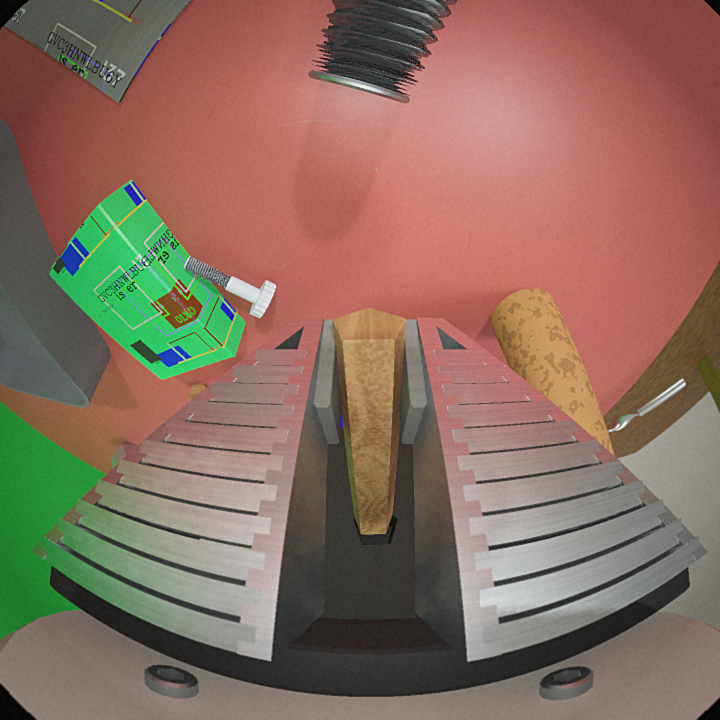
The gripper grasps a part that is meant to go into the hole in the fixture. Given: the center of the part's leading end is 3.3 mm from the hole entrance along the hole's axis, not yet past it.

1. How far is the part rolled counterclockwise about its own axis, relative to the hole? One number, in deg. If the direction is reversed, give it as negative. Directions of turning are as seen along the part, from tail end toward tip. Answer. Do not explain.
-1.2
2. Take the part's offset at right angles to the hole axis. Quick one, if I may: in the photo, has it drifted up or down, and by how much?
Up, 1 mm
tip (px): (373, 520)
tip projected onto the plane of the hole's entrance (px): (373, 521)
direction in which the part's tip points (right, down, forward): [0.03, 0.83, 0.56]
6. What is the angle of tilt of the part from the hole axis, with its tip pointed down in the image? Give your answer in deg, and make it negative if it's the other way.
+17.3
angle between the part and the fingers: 107.4°
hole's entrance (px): (375, 526)
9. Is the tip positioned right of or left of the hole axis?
left
